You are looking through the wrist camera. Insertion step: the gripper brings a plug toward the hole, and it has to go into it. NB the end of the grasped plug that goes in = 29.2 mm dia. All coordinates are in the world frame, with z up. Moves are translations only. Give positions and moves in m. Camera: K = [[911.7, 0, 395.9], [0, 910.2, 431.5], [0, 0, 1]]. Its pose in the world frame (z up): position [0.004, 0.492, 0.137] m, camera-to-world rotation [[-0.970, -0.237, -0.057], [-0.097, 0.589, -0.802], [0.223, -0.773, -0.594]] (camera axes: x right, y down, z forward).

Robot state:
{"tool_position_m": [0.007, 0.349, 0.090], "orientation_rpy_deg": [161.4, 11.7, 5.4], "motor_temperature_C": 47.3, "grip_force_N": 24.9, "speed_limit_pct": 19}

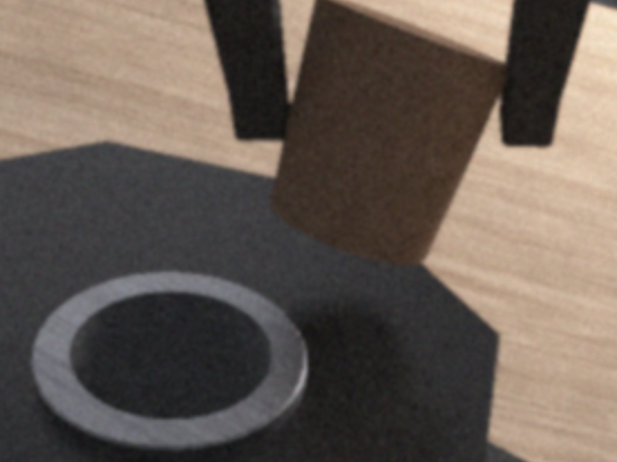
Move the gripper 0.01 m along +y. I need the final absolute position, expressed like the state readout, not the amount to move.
[0.007, 0.359, 0.090]

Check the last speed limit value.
19%
